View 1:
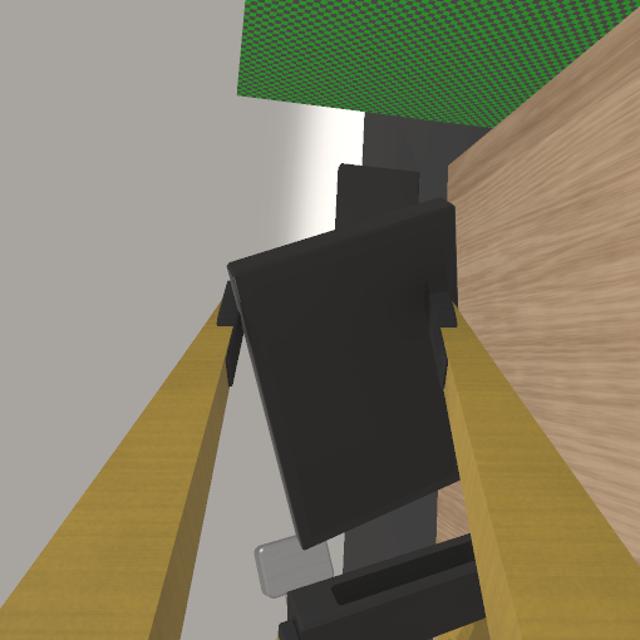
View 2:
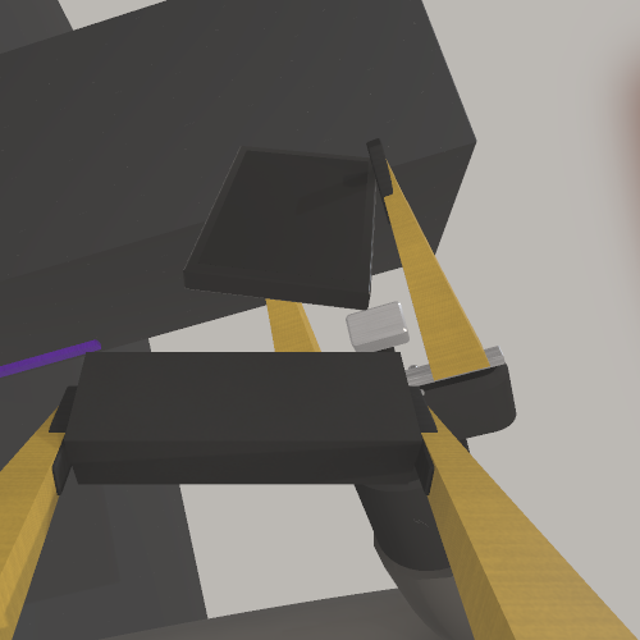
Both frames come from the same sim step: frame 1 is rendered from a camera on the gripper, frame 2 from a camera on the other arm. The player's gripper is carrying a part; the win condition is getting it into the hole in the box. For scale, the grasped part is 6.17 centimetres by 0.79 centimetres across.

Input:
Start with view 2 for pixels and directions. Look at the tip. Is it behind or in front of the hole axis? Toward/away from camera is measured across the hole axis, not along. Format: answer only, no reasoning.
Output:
Behind
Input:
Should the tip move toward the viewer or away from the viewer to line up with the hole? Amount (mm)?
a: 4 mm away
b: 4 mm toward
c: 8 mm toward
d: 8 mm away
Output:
b
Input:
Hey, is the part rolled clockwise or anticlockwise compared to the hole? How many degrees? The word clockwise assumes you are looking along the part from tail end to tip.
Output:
Anticlockwise, 0.9 degrees
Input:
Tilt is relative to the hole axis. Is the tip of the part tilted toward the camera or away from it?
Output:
toward
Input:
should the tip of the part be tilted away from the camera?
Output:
yes
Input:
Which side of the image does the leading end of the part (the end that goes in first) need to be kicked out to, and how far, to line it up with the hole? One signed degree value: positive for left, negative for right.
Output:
-10.0°
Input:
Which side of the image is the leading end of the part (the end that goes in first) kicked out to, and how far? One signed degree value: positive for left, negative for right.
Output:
10.0°
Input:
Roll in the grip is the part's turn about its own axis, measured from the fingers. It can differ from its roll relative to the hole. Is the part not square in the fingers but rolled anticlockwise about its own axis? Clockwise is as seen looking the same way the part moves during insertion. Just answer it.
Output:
Yes
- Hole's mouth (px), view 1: (409, 571)
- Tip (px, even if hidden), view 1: (381, 506)
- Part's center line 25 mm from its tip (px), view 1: (374, 455)
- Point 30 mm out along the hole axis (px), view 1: (414, 512)
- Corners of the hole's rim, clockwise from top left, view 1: (329, 586), (472, 540), (485, 556), (338, 606)
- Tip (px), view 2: (274, 290)
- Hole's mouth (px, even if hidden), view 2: (224, 372)
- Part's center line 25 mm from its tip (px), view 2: (284, 251)
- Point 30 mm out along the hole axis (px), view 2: (226, 304)
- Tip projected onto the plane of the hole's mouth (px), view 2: (279, 382)
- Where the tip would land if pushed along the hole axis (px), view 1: (377, 591)
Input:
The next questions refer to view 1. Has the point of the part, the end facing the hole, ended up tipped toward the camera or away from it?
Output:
Away from it
